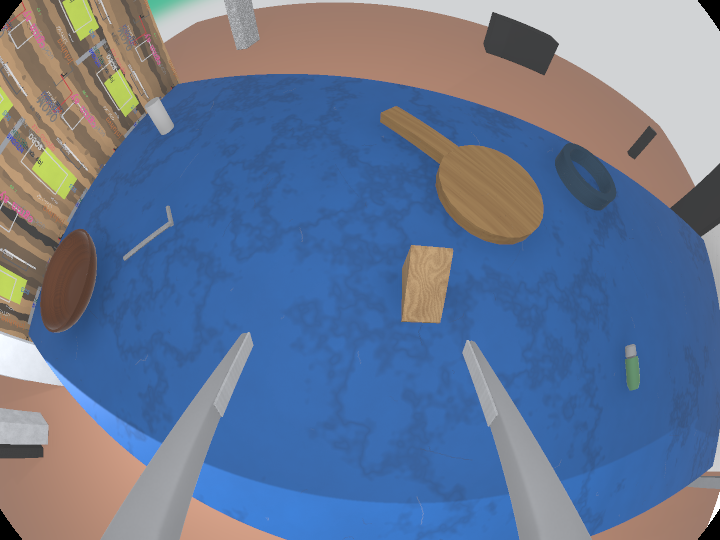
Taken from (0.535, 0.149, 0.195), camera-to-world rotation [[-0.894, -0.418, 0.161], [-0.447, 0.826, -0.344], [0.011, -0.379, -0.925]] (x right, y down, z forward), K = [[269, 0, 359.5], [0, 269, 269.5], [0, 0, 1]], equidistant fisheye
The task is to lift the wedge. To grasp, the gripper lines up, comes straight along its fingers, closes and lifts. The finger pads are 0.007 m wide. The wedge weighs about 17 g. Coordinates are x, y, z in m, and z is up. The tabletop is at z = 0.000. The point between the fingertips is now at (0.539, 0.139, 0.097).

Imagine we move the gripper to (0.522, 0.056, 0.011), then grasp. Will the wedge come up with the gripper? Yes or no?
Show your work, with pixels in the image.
Open fingertips: (374, 266) and (475, 270)
Their height above the table: 0.011 m
Way in: clear.
The fingers overlap it by 0.021 m from their tips.
Width at the pads: 0.029 m
Once gripped, the pads press on it head-on.
Weight: about 17 g
Center of mass: (424, 281)
The pads can hold that.
Answer: Yes
